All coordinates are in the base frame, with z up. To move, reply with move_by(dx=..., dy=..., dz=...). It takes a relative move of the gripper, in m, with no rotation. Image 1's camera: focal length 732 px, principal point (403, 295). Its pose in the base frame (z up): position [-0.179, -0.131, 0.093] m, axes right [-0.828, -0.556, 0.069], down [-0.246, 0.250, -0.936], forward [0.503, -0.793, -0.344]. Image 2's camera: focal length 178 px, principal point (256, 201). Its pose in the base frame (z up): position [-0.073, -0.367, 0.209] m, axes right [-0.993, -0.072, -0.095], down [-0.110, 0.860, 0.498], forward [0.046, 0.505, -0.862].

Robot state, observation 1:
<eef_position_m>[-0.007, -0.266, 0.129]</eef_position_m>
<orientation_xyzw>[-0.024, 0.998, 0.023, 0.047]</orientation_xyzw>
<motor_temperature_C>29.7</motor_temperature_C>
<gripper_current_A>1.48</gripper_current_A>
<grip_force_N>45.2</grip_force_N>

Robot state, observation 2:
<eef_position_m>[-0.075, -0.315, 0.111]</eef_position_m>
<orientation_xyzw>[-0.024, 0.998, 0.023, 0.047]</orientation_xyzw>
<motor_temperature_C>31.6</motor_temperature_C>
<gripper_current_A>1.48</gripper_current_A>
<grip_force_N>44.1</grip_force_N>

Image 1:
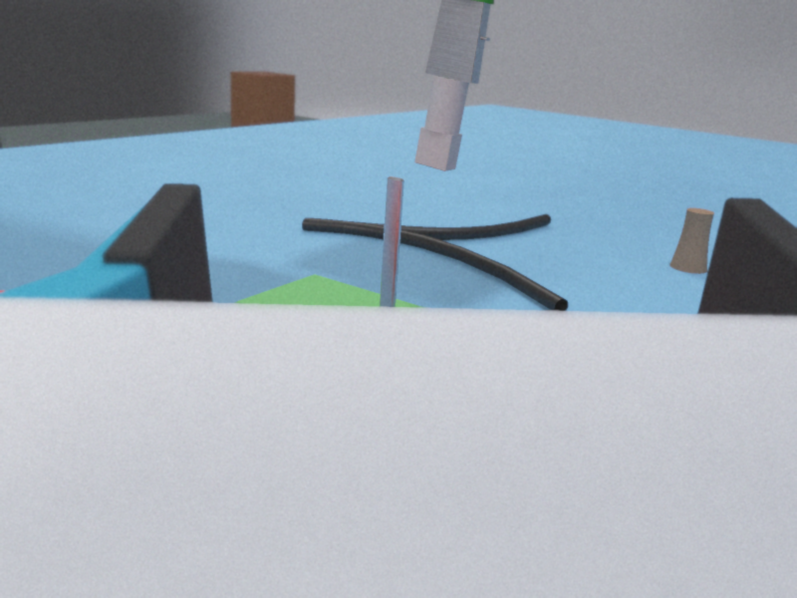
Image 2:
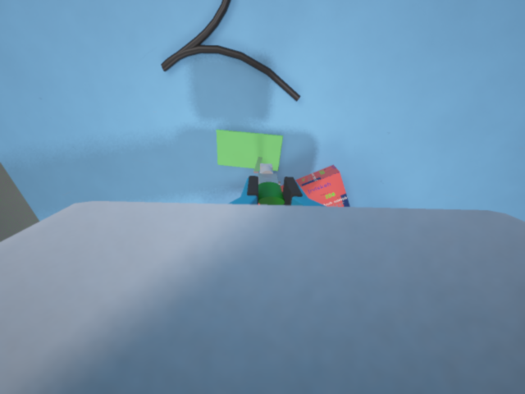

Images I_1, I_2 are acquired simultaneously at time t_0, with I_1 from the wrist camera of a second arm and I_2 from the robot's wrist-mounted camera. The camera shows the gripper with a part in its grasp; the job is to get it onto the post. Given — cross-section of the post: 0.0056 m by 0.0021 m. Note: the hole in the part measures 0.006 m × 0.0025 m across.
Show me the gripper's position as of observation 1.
[-0.007, -0.266, 0.129]

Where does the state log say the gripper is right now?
[-0.075, -0.315, 0.111]
